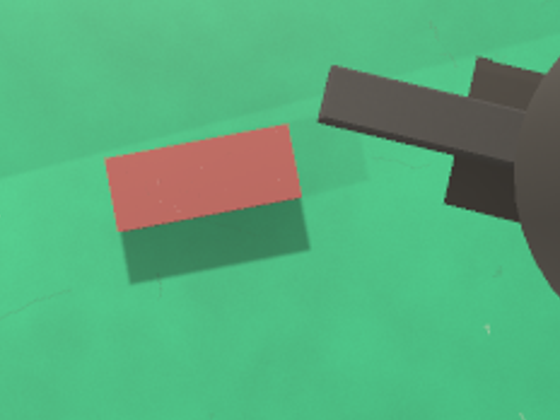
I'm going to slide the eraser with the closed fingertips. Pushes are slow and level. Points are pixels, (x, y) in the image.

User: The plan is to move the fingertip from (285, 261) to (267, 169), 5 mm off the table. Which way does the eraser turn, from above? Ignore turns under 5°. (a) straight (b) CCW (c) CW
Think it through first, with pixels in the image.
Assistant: In the image, it goes mostly up.
The center of mass is at (203, 178).
The push's line passes right of the center of mass.
Pushing up, right of the center of mass, turns it counterclockwise.
Answer: b
